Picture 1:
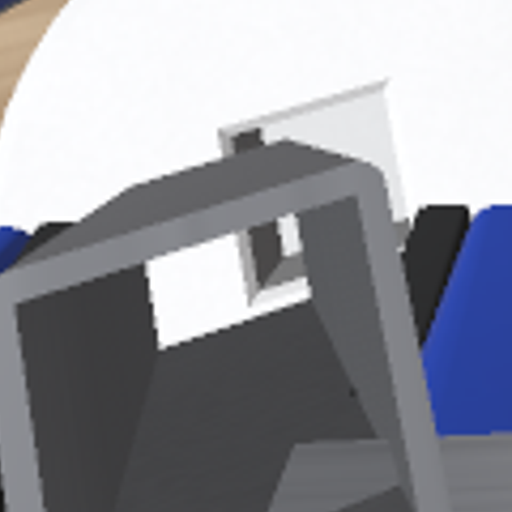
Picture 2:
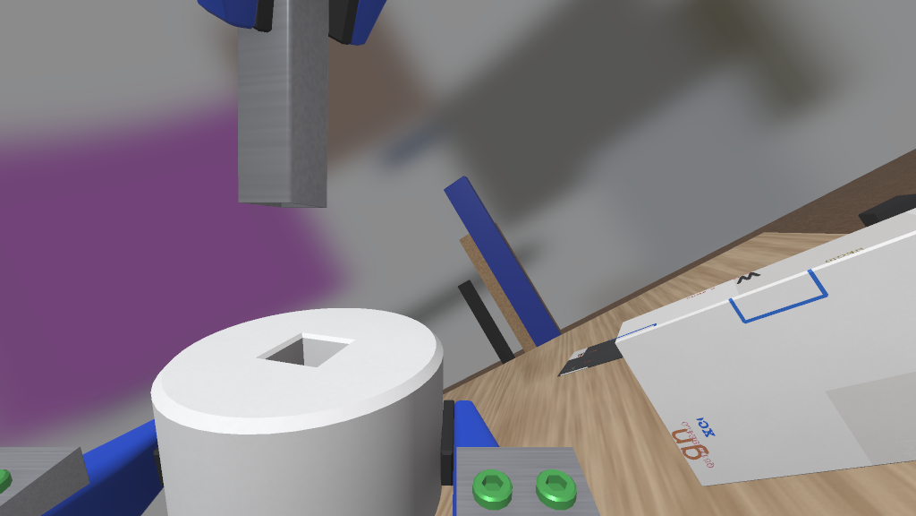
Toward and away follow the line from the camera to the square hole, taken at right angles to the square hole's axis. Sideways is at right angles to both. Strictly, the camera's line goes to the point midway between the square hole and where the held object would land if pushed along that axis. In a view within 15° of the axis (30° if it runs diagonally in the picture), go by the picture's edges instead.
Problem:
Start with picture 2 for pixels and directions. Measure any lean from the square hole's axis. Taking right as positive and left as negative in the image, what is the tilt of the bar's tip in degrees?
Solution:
-3°
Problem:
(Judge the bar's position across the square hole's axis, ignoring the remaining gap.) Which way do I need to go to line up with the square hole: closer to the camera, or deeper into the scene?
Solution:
Deeper into the scene.
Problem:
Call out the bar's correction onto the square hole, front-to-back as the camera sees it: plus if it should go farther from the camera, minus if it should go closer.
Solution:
+2.6 mm
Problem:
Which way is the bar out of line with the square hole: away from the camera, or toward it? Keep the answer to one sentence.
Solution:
It is out of line toward the camera.
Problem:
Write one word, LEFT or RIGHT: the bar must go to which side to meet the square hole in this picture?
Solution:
RIGHT
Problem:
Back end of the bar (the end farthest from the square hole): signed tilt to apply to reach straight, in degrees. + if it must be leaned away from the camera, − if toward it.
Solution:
-6°
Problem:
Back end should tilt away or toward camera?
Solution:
toward
